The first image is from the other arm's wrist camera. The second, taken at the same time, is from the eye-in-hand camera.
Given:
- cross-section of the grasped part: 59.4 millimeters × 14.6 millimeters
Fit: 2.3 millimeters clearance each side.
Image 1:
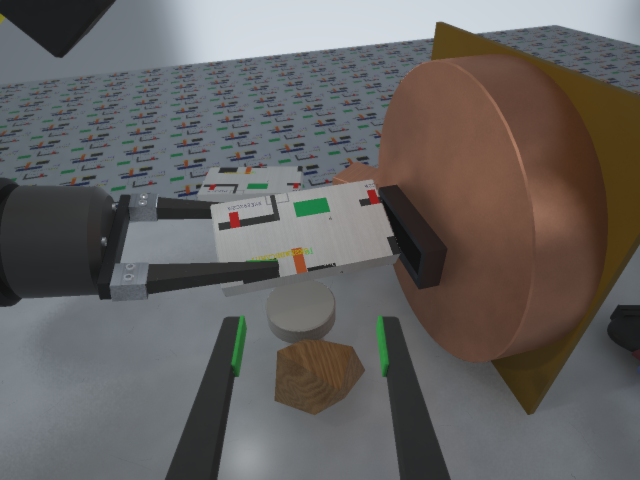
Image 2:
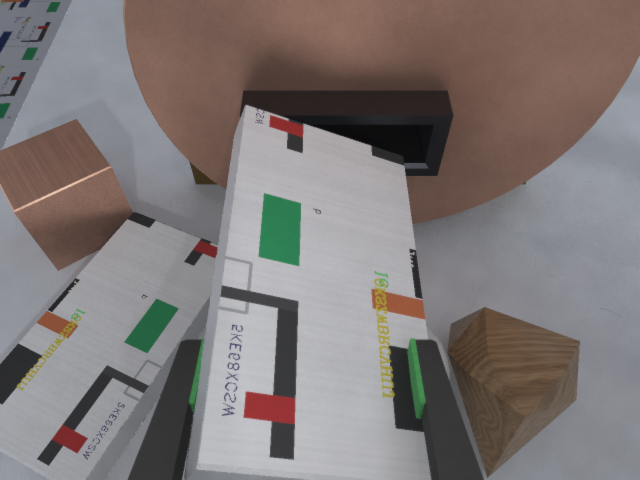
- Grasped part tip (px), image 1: (384, 219)
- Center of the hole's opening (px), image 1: (397, 234)
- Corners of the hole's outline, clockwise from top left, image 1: (381, 198), (419, 254), (416, 277), (379, 219)
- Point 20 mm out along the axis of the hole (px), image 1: (369, 240)
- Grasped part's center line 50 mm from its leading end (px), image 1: (313, 232)
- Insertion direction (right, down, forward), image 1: [0.97, -0.18, 0.17]
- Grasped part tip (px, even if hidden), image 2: (320, 144)
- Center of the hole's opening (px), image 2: (344, 147)
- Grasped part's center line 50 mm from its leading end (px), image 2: (320, 259)
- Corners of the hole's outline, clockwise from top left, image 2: (257, 128), (434, 128), (425, 165), (262, 165)
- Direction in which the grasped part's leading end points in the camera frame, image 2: [0.00, -0.80, 0.59]
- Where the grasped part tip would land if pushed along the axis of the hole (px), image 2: (320, 132)
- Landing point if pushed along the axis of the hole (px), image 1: (393, 218)

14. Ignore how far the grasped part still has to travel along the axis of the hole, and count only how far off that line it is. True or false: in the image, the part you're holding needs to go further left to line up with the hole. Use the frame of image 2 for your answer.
False

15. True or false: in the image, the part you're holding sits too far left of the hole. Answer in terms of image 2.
True

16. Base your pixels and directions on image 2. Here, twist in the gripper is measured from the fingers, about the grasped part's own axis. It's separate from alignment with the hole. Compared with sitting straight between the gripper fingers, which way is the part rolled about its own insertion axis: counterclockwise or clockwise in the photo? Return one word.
clockwise

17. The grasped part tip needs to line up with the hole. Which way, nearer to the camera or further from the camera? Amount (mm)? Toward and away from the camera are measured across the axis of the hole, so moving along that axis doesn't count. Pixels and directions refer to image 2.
Further, 7.7 mm

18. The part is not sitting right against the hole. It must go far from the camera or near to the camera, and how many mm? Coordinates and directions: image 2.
Far from the camera, by 7.7 mm.

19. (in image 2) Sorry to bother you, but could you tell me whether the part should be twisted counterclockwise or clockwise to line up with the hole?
Counterclockwise

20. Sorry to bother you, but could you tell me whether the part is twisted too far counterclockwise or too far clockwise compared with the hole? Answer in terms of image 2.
Clockwise

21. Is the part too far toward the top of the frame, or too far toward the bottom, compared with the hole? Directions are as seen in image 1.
Too far toward the top
